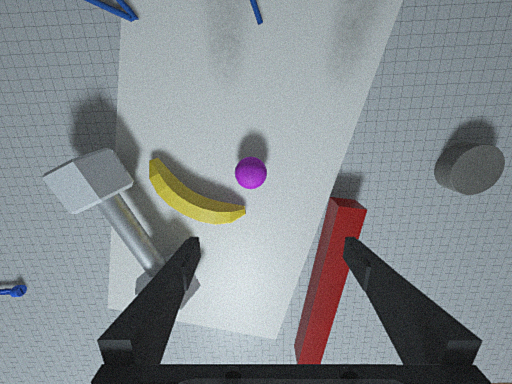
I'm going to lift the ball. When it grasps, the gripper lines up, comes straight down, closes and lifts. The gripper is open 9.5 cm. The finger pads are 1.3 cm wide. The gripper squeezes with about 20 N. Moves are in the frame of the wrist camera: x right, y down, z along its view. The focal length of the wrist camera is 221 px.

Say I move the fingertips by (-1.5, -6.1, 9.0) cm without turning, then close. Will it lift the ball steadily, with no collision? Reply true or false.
true
